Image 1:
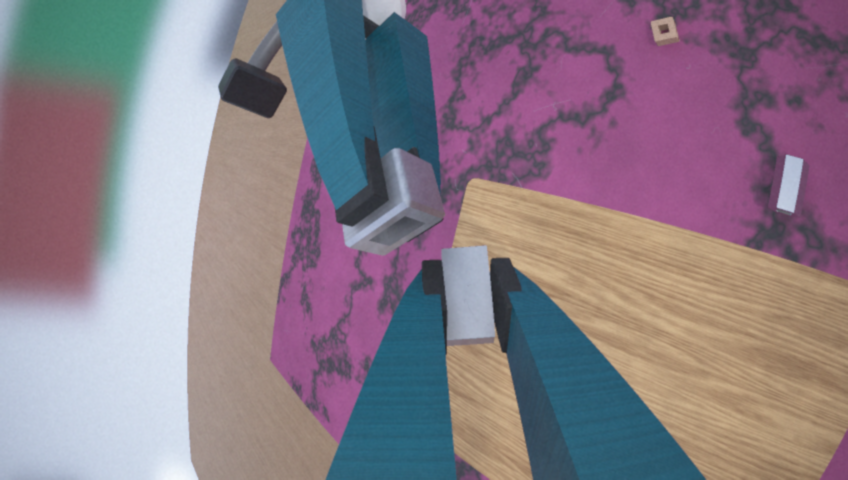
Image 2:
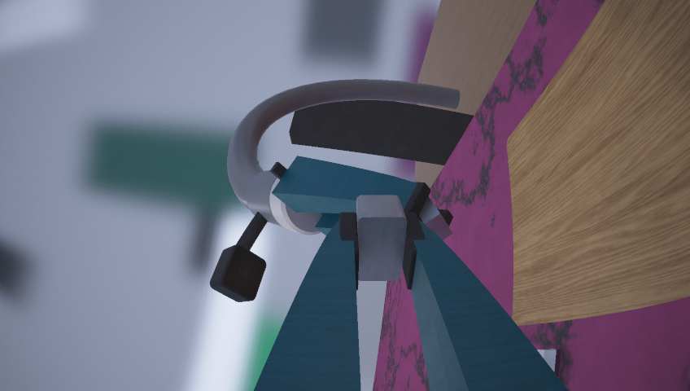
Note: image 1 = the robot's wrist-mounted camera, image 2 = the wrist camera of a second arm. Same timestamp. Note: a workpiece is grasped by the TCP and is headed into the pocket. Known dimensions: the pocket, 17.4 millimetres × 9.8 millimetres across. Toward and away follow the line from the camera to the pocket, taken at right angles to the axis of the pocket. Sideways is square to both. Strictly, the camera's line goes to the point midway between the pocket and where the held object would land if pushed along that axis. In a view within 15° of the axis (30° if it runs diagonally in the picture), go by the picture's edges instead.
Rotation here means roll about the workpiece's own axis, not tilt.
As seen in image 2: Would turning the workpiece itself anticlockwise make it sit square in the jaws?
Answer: yes
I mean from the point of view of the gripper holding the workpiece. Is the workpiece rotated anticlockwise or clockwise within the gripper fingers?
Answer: anticlockwise
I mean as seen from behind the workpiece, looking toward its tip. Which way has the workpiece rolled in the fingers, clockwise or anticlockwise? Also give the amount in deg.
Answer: 6 degrees anticlockwise
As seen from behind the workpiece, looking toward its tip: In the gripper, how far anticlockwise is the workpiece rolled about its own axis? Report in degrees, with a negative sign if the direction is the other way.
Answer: 6
